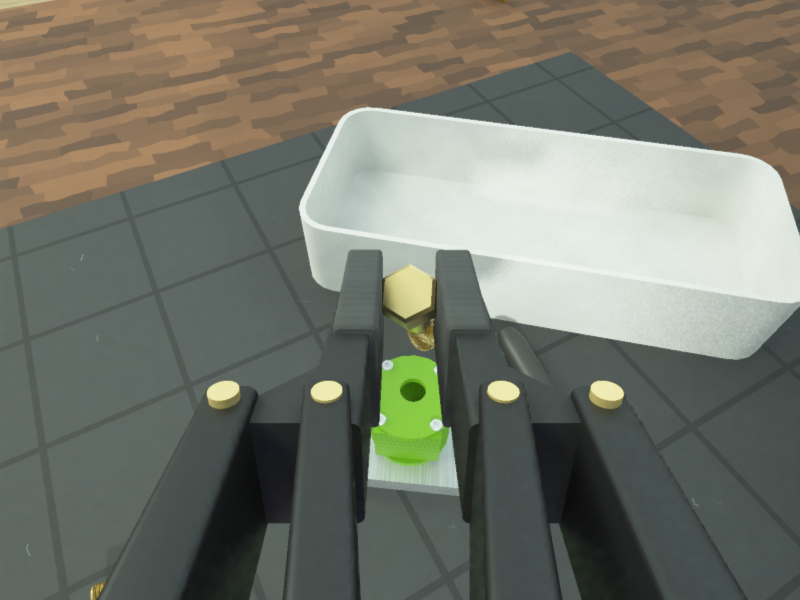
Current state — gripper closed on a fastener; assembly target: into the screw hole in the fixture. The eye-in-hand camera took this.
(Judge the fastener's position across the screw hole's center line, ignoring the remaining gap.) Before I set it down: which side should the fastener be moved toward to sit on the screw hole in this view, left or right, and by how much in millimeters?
Left, 3 millimeters
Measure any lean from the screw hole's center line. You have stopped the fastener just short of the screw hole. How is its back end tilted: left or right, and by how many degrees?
Left, 7°
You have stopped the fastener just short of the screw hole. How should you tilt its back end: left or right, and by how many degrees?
Right, 7°
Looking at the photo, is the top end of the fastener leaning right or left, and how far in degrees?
Left, 7°
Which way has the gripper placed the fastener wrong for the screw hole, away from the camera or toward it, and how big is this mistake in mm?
Toward the camera, 3 mm.
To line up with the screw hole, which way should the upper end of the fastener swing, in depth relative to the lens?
Away from the lens
